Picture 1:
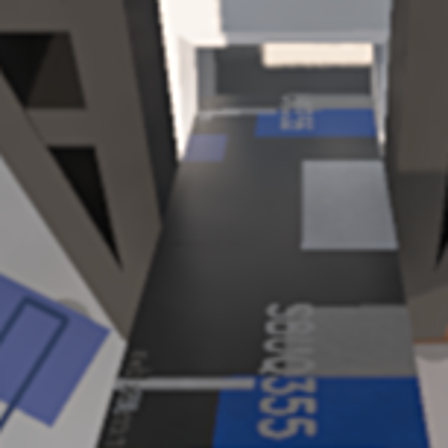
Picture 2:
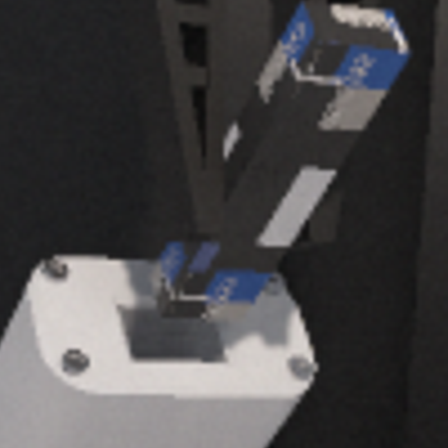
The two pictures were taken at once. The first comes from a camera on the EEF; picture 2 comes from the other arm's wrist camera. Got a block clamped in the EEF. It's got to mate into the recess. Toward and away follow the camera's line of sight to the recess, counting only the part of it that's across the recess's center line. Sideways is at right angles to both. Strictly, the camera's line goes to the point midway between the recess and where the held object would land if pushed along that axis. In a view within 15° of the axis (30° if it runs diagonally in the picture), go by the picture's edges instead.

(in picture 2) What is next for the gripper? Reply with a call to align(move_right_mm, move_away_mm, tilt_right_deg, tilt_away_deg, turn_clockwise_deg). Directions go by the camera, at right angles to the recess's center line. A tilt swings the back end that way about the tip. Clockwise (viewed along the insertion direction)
align(-0.4, 0.8, 0, 0, 0)
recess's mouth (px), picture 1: (289, 105)
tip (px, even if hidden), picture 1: (286, 138)
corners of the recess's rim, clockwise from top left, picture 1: (193, 48), (383, 46), (382, 161), (197, 162)
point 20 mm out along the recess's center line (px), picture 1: (285, 160)
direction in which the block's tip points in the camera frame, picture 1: [0.00, -0.37, 0.93]
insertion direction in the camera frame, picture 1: [0.01, -0.37, 0.93]
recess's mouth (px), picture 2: (176, 328)
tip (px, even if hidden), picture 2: (194, 301)
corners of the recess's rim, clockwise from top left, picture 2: (121, 300), (215, 304), (230, 357), (134, 354)
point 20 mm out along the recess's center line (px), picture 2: (213, 264)
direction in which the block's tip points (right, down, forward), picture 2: [-0.34, 0.71, 0.61]
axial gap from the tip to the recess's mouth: 9.9 mm
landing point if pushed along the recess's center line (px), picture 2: (176, 332)
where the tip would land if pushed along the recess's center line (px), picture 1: (287, 113)
